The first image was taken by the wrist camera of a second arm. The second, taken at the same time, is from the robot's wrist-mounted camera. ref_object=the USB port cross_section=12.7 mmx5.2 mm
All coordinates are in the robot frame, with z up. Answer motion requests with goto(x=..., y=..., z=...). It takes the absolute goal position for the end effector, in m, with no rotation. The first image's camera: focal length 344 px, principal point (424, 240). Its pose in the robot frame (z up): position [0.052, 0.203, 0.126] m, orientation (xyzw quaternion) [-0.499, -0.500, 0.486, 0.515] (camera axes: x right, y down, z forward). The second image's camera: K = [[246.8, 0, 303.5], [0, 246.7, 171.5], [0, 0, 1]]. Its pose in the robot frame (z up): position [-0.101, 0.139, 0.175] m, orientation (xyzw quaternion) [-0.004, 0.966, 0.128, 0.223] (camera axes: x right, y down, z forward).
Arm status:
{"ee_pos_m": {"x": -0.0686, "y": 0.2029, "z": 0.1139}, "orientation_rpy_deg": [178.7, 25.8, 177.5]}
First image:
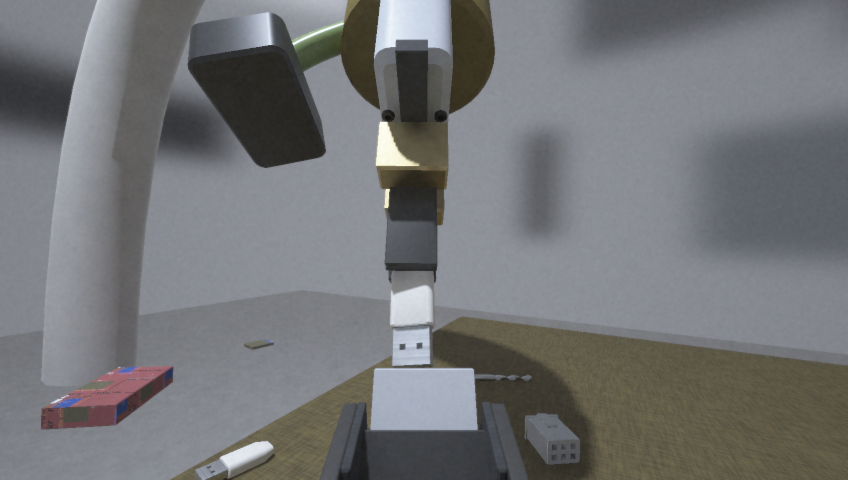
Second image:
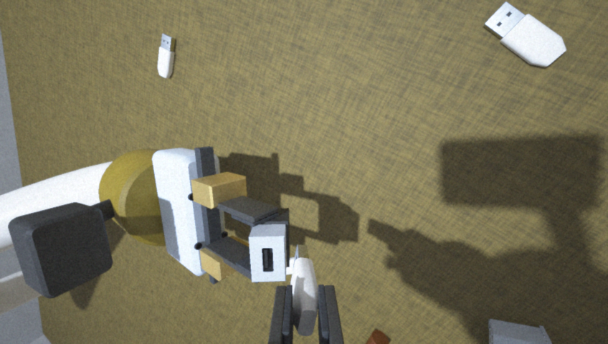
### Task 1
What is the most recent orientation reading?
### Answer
[178.7, 25.8, 177.5]
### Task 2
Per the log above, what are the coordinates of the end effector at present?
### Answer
{"x": -0.0686, "y": 0.2029, "z": 0.1139}
